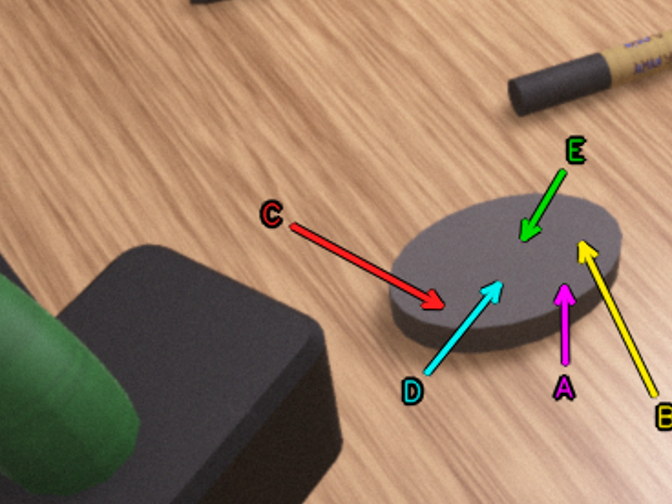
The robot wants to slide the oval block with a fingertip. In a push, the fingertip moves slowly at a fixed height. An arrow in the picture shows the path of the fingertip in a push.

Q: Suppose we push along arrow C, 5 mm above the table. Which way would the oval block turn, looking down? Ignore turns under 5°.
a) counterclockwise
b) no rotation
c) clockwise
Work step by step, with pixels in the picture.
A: The push goes from (293, 226) to (440, 305).
In the picture, it goes mostly right.
The center of mass is at (507, 270). Projected to the push's height, it's at (506, 274).
The push's line passes below the center of mass.
Pushing right, below the center of mass, turns it counterclockwise.
Answer: a
